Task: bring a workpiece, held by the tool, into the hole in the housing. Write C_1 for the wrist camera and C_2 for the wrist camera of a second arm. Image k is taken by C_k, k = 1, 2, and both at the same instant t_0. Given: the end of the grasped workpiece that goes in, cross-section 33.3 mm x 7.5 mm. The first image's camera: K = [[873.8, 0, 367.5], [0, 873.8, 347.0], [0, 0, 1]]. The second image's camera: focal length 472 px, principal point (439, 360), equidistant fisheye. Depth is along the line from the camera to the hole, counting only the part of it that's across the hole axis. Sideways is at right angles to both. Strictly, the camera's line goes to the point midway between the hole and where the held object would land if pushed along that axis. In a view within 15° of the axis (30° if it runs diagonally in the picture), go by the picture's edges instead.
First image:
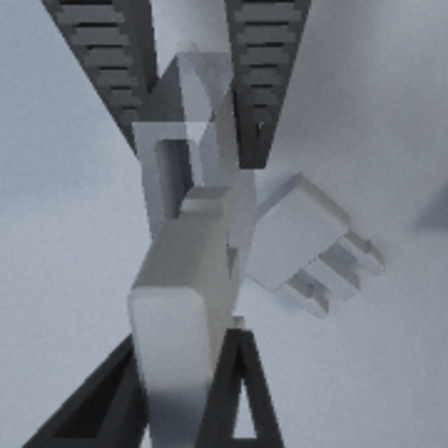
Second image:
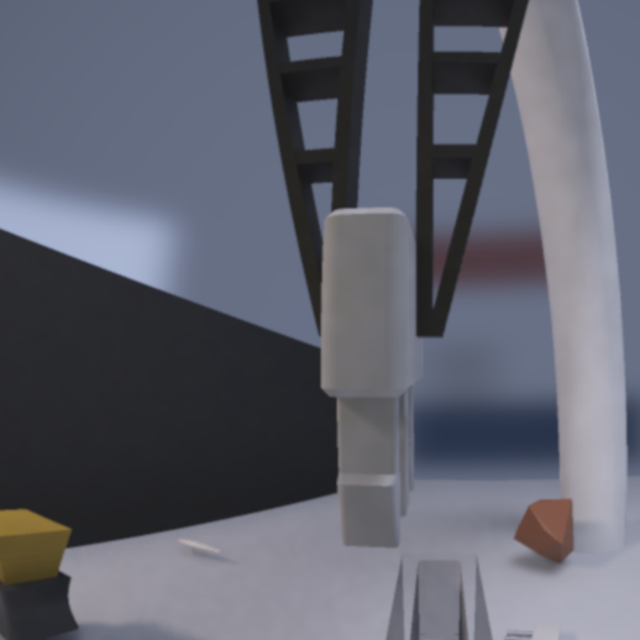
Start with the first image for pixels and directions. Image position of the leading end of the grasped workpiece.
(219, 261)
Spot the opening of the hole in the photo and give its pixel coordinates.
(187, 222)
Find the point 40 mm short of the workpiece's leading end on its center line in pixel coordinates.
(180, 393)
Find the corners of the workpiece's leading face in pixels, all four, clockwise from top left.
(190, 185), (233, 186), (245, 330), (207, 330)
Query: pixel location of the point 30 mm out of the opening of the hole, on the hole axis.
(157, 299)
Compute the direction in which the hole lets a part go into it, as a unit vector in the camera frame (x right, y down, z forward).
[0.00, -0.56, 0.83]
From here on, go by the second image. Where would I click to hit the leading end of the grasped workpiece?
(384, 511)
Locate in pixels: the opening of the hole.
(439, 600)
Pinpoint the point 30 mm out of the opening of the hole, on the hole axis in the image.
(439, 427)
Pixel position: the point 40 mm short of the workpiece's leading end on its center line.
(383, 256)
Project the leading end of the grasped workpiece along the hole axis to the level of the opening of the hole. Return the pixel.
(387, 599)
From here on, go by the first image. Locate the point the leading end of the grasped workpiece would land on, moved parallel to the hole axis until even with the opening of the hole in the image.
(230, 222)
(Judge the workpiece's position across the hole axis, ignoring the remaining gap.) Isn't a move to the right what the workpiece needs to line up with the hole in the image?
No
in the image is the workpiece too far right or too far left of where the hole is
too far right
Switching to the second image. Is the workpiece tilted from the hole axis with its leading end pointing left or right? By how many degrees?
0 degrees
